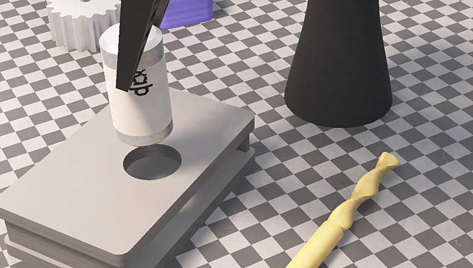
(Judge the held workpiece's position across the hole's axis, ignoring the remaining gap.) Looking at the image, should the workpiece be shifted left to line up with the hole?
No
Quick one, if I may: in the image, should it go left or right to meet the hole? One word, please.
right
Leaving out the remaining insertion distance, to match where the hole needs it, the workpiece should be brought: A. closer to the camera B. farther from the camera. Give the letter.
B
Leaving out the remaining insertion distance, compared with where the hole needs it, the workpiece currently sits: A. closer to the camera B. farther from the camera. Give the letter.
A
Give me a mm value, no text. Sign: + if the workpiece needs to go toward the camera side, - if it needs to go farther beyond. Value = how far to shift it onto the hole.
-1.1
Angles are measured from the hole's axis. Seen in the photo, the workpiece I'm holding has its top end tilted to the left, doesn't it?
Yes
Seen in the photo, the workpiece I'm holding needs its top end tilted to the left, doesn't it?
No
